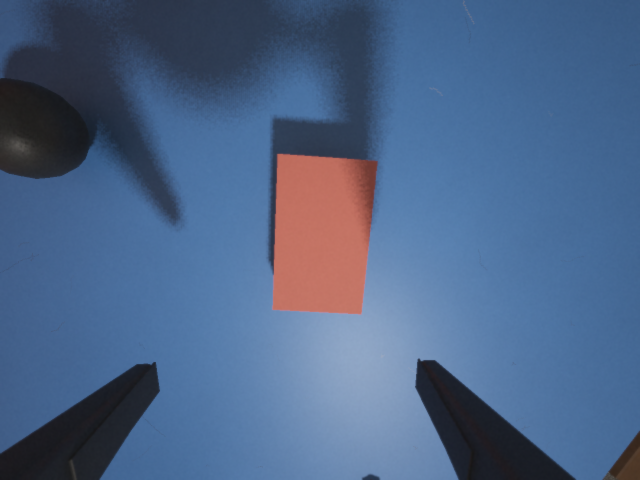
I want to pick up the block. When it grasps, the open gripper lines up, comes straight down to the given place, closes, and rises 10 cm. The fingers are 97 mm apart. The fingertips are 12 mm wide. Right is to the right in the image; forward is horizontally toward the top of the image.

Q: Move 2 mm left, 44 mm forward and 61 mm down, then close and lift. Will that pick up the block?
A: Yes.

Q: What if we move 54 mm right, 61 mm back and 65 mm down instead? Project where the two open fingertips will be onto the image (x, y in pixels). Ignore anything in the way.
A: [307, 388] and [454, 386]
